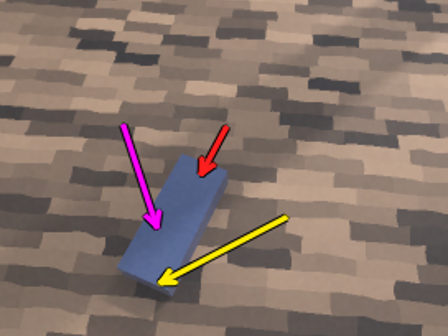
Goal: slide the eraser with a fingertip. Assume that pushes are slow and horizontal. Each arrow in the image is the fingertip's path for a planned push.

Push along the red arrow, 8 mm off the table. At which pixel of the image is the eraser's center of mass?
(177, 221)

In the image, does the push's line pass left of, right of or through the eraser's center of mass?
Through it

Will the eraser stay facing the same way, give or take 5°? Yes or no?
Yes
